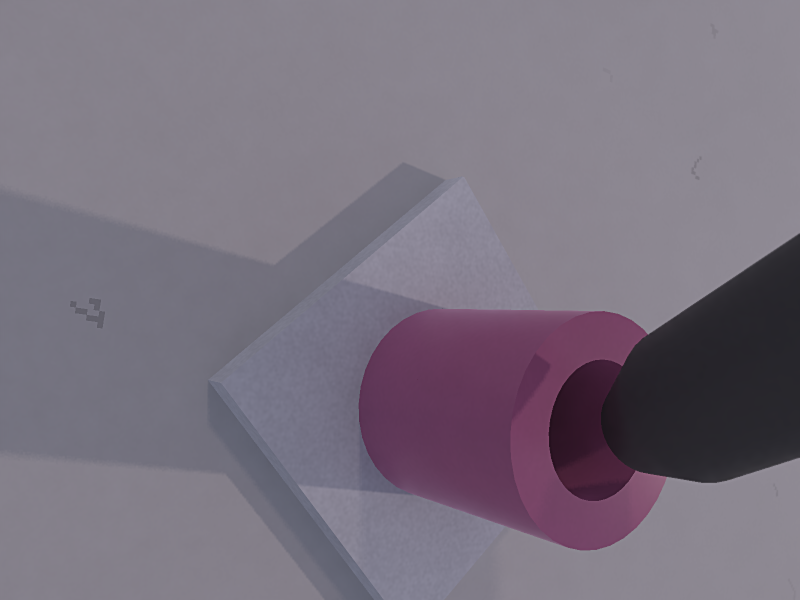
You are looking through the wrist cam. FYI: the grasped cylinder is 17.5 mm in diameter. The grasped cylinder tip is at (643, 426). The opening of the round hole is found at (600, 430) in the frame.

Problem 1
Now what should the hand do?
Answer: Tilt the grasped cylinder's back end 19° down in the image and 22° farther from the camera, pivoting on its tip. Shift the grasped cylinder 1.3 mm down in the image and 0.5 mm farther from the camera. Then slide it straight in.
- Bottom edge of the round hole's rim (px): (590, 501)
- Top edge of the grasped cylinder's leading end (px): (641, 382)
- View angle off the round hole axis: 48°
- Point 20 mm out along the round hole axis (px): (742, 454)
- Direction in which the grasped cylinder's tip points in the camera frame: [-0.26, 0.39, 0.89]
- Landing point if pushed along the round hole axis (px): (598, 419)
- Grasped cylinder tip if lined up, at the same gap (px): (645, 437)
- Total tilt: 29°
